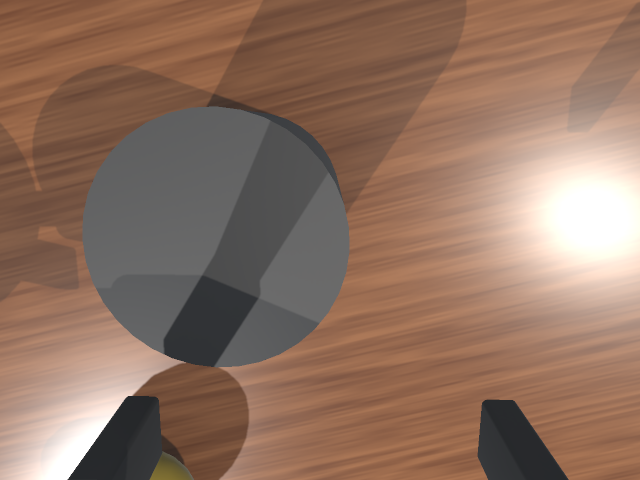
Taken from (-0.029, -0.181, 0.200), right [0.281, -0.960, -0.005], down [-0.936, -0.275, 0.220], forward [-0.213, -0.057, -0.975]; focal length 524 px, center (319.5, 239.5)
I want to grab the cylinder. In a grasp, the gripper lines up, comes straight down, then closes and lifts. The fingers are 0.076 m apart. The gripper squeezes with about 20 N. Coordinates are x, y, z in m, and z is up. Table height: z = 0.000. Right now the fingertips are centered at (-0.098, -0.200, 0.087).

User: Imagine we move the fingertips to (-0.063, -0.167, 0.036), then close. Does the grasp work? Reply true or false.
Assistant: true

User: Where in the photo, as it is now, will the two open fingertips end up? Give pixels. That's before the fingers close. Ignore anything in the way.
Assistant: (130, 212) and (370, 214)

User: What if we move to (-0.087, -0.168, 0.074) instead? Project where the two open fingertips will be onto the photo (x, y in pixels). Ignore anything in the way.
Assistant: (61, 328) and (358, 331)

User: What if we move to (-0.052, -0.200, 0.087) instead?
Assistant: (205, 249) and (549, 252)
